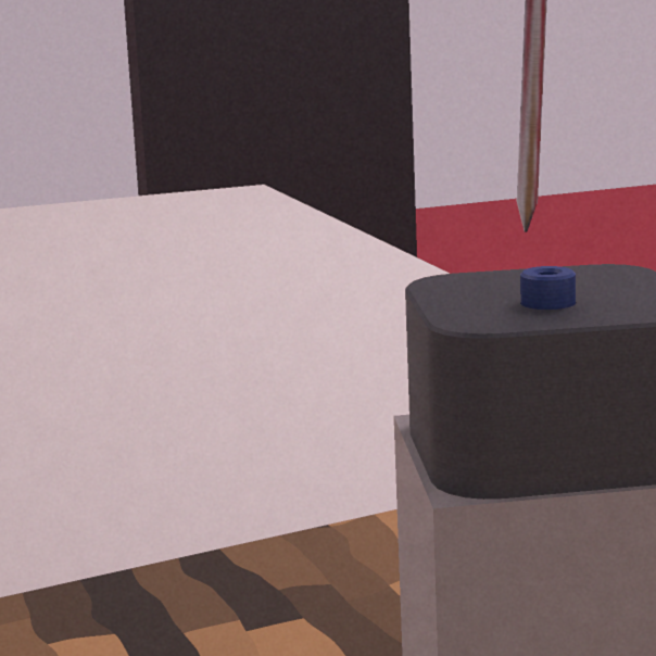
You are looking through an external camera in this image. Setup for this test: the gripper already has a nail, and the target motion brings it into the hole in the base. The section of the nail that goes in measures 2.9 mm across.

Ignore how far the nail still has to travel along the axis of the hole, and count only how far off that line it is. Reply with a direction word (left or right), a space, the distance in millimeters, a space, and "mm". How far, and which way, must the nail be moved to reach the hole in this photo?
right 3.0 mm
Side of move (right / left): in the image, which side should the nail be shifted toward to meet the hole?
Right
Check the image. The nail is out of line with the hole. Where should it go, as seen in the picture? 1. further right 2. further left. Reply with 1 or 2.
1
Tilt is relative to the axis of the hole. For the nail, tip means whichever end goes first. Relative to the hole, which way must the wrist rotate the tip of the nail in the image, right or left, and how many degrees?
Right, 3 degrees
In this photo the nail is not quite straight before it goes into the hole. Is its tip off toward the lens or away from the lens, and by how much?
Away from the lens, 8°
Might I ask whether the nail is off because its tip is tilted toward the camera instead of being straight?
No
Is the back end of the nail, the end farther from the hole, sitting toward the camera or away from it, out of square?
Toward the camera
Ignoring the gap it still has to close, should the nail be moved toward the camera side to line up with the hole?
No
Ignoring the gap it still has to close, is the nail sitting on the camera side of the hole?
Yes
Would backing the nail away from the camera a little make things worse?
No
